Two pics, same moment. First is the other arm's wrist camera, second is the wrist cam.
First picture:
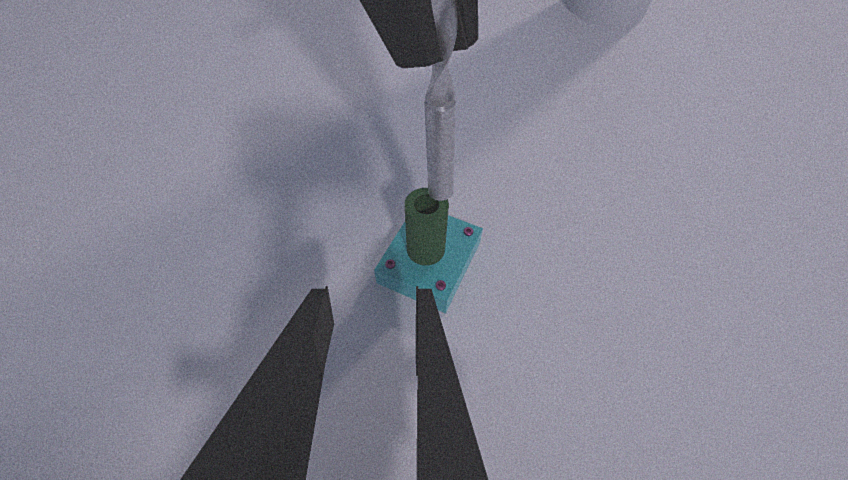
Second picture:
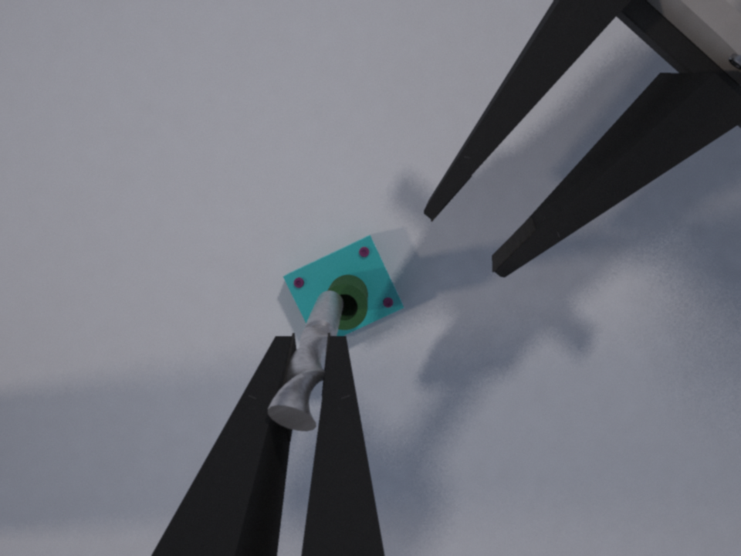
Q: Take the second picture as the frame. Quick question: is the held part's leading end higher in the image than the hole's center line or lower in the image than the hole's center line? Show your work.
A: Leading end at [330, 303], hole at [344, 307]
Gap along the axis ≈ 5.4 mm
Pushed straight in, it lands at [331, 300]
Its miss has a component of 6.4 px toward the top of the picture
Scale that way ≈ 2.58 px/mm
Offset = 6.4 / 2.58 = 2.5 mm
Answer: Higher
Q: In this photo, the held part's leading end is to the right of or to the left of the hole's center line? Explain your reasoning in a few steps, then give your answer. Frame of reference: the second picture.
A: Leading end at [330, 303], hole at [344, 307]
Gap along the axis ≈ 5.4 mm
Pushed straight in, it lands at [331, 300]
Its miss has a component of 13.2 px left
Scale that way ≈ 2.61 px/mm
Offset = 13.2 / 2.61 = 5.1 mm
Answer: Left
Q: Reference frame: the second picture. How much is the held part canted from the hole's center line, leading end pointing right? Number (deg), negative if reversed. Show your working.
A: Leading end at [330, 303]
50 mm back along its center line: [315, 346]
If it were straight, that would be at [315, 333]
The difference has a component of 0.1 px left
At about 3.64 px/mm, that's 0.1 / 3.64 = 0.0 mm
Its rear end leans asin(0.0 / 50) = 0° that way
Answer: 0
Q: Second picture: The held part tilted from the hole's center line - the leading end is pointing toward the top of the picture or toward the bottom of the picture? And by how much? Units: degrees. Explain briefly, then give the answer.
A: Leading end at [330, 303]
50 mm back along its center line: [315, 346]
If it were straight, that would be at [315, 333]
The difference has a component of 12.9 px toward the bottom of the picture
At about 3.56 px/mm, that's 12.9 / 3.56 = 3.6 mm
Its rear end leans asin(3.6 / 50) = 4° that way, so its leading end points toward the top of the picture
Answer: 4 degrees up
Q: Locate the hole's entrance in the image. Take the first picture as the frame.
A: [426, 204]
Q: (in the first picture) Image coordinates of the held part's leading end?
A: [440, 192]
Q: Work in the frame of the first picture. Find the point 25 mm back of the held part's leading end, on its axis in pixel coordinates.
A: [440, 142]
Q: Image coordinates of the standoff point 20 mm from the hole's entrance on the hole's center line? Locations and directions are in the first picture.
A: [427, 168]
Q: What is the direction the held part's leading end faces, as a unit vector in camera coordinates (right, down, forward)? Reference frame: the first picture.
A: [0.04, 0.61, 0.79]
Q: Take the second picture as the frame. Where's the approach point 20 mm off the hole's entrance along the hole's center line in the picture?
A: [341, 317]
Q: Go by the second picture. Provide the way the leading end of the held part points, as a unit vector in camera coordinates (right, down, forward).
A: [0.00, -0.19, 0.98]
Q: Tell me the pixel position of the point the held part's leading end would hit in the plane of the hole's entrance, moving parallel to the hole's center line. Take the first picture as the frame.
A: [440, 201]
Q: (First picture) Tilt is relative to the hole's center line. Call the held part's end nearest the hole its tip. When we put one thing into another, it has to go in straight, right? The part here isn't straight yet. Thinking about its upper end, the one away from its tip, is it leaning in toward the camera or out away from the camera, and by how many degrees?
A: Out away from the camera, 3 degrees.
